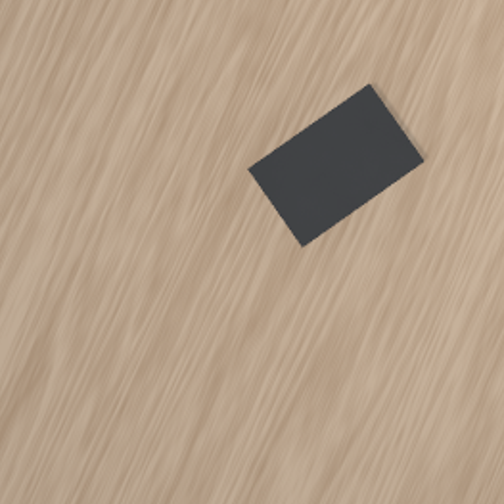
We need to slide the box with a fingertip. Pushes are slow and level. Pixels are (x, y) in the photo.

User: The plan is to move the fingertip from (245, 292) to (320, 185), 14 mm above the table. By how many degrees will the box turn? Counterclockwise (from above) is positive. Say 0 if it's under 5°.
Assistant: 0
